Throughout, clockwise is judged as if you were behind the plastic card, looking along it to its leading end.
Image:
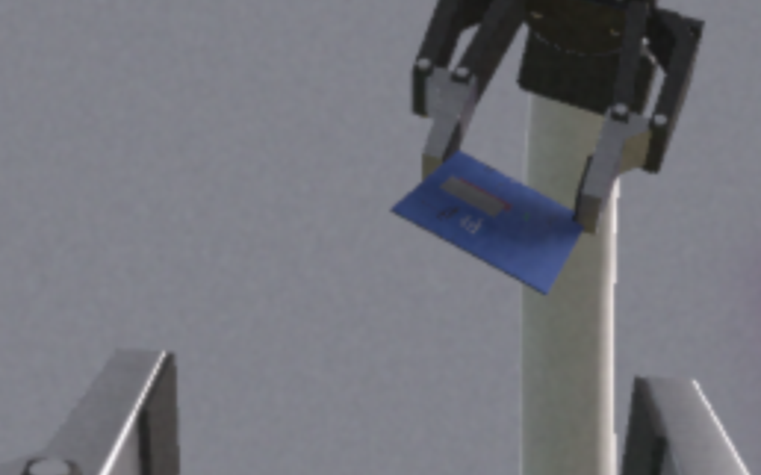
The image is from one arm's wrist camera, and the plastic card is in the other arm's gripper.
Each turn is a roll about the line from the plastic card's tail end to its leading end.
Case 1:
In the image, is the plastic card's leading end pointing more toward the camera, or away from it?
toward
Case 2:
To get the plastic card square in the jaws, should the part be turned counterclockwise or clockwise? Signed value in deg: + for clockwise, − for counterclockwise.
14
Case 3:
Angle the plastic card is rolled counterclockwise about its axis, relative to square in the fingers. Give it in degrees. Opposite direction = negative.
14
